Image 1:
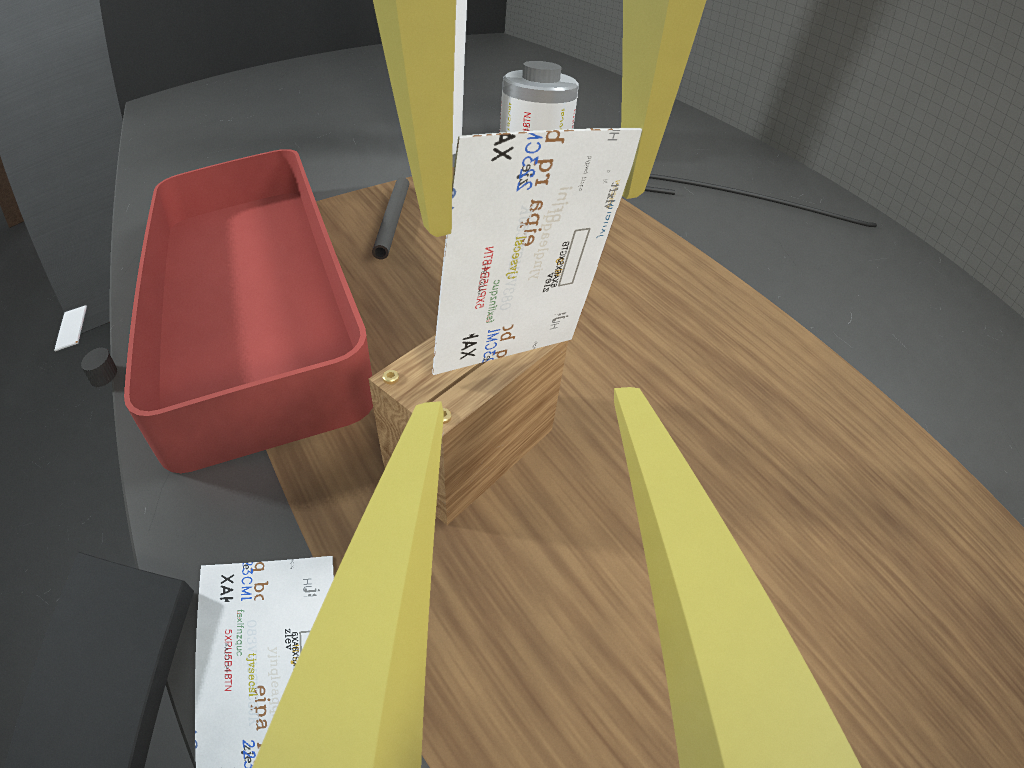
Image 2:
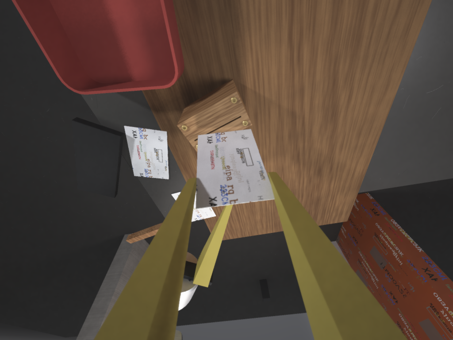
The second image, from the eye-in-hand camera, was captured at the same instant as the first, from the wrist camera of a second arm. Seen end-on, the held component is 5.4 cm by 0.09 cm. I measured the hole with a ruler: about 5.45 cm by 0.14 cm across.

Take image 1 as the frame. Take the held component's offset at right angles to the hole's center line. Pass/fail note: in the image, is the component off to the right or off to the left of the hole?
Off to the right
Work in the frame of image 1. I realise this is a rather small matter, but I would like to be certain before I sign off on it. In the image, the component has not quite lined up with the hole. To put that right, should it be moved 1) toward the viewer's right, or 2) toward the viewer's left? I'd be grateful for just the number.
2
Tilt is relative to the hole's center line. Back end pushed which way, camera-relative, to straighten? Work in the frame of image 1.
Away from the camera.
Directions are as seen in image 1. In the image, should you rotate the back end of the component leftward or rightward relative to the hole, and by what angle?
Leftward, 5.8°
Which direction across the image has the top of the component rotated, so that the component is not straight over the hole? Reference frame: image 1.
Right
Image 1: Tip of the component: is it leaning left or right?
Left.
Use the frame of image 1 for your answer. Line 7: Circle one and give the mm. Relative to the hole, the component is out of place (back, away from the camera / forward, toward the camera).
Back, away from the camera, 0.9 mm
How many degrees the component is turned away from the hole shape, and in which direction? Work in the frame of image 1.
23.1° clockwise
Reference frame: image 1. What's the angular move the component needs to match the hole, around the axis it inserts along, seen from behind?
23.1 degrees counterclockwise
